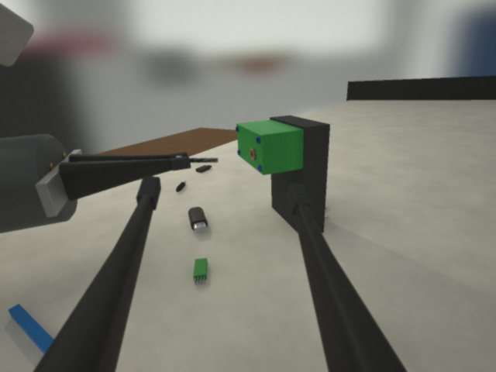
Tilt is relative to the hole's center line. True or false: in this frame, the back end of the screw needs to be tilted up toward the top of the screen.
False
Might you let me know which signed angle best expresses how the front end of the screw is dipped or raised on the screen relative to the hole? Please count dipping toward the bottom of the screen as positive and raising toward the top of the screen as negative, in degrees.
+7.9°
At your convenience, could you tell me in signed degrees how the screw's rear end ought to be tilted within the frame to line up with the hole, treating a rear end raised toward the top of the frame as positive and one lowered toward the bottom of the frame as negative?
-7.9°
